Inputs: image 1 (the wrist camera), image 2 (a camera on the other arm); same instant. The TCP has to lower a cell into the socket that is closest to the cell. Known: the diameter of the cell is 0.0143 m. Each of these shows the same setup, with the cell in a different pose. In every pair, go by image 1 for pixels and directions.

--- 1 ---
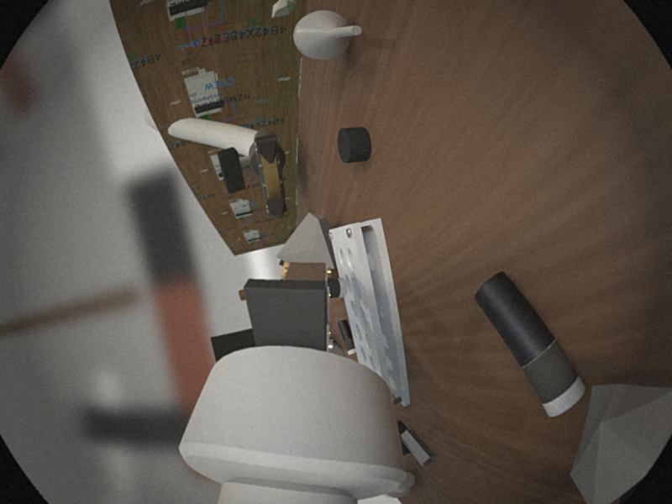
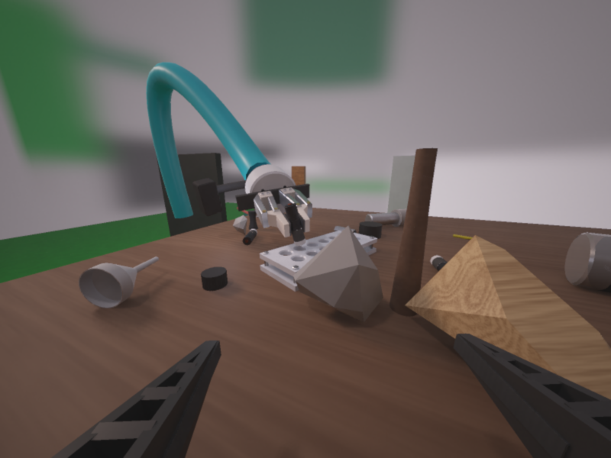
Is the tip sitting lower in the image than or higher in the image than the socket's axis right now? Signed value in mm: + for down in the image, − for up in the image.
-3.5
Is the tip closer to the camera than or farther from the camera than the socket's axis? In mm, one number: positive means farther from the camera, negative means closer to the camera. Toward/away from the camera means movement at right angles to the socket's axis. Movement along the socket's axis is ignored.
+2.7
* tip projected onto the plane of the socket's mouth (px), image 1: (354, 284)
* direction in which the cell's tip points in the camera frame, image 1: [0.94, 0.00, 0.34]

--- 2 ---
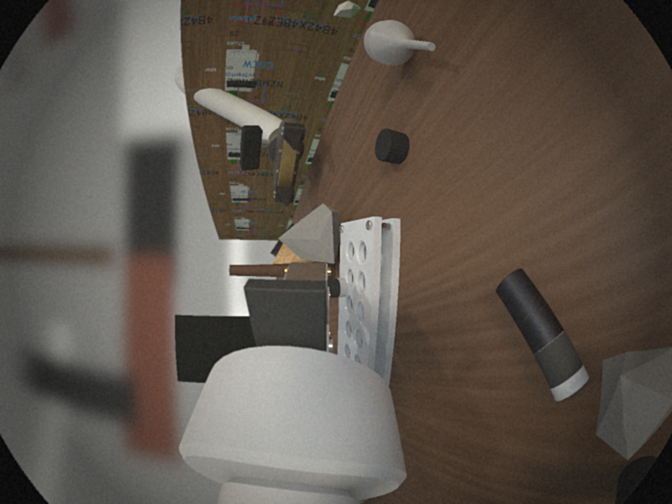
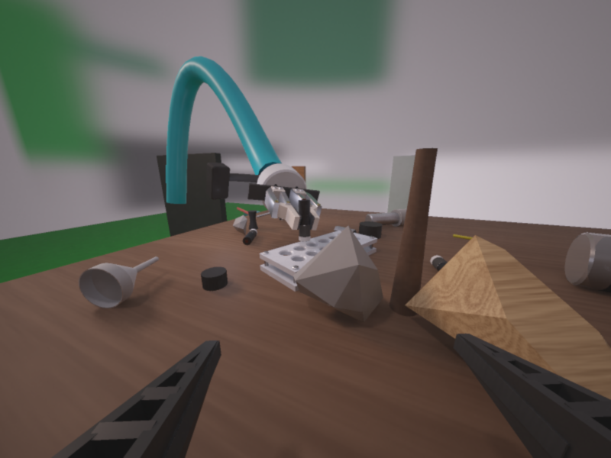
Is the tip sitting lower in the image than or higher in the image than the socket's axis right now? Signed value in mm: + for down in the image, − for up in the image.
+3.1
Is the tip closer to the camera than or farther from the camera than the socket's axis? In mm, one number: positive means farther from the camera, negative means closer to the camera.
+4.9
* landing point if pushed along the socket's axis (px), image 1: (357, 286)
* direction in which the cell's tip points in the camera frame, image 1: [0.94, 0.00, 0.35]
